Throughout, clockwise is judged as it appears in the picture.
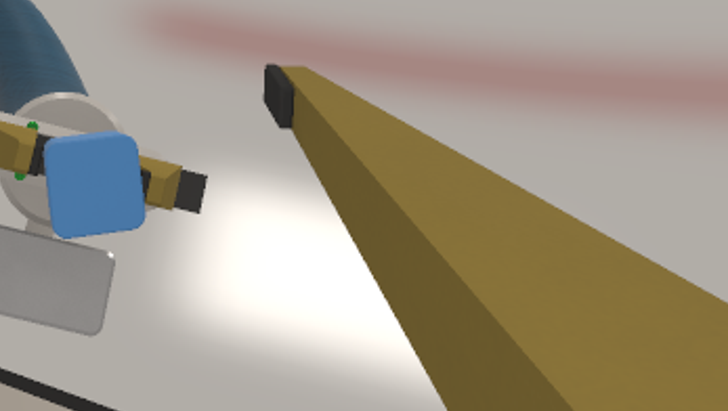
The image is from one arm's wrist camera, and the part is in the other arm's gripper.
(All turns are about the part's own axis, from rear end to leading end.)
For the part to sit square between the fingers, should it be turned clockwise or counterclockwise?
clockwise
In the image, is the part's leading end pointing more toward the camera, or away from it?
toward
